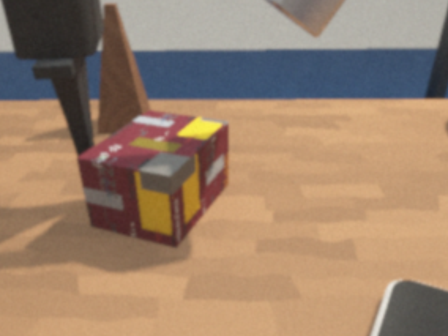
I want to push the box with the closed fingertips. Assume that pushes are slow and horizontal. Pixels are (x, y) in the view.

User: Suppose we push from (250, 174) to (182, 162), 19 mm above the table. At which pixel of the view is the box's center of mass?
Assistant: (161, 172)

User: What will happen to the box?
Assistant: It slides, and turns counterclockwise by about 30° (seen from above).
